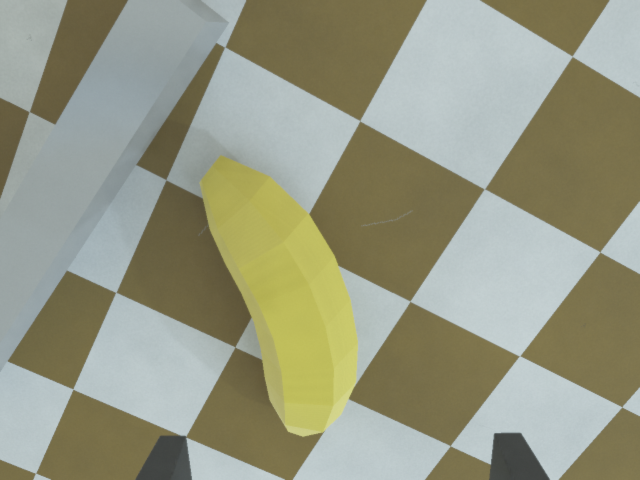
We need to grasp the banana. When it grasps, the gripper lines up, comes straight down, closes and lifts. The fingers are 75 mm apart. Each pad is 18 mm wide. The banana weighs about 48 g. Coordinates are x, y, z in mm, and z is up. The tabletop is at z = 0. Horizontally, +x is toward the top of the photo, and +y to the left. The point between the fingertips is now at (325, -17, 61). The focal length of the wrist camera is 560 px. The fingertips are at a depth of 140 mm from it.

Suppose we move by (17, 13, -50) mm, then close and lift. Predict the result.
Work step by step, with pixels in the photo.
Open fingertips: (180, 310) and (413, 306)
Their height above the table: 11 mm
Way in: clear.
The fingers overlap it by 17 mm from their tips.
Width at the pads: 35 mm
Once gripped, the pads press on it about 5° from head-on.
Weight: about 48 g
Center of mass: (291, 311), 3 mm horizontally from the middle of where it's gripped
The pads can hold that.
Answer: It's held firmly, and lifts cleanly.
